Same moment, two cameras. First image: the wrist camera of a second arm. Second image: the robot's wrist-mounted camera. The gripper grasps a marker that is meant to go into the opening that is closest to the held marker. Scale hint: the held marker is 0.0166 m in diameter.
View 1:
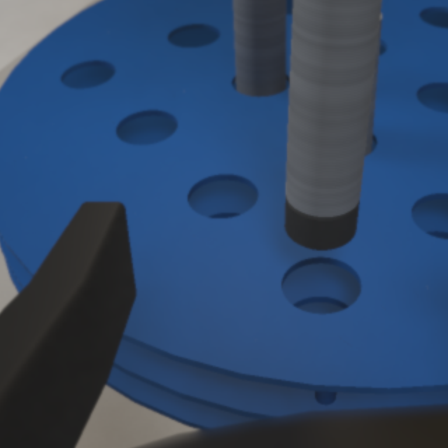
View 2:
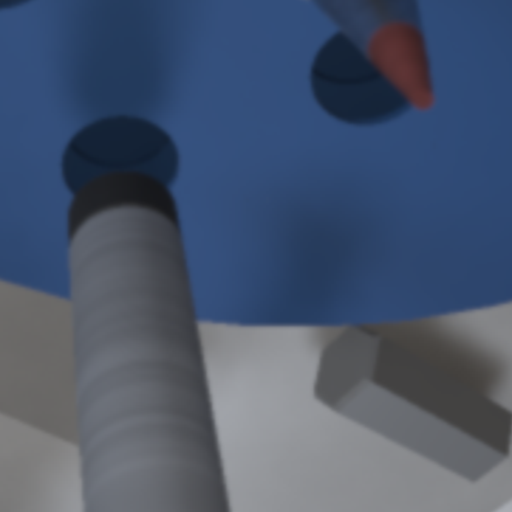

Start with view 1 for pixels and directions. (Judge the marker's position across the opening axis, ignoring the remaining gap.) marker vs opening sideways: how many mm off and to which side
1 mm, left

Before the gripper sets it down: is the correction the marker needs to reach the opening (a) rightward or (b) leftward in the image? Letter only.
a

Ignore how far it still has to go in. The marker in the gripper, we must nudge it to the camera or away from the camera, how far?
To the camera, 2 mm.

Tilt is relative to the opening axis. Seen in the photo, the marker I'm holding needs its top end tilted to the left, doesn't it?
Yes

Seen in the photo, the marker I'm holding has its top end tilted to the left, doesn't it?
No

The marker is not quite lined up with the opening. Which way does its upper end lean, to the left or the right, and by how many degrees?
To the right, 2°
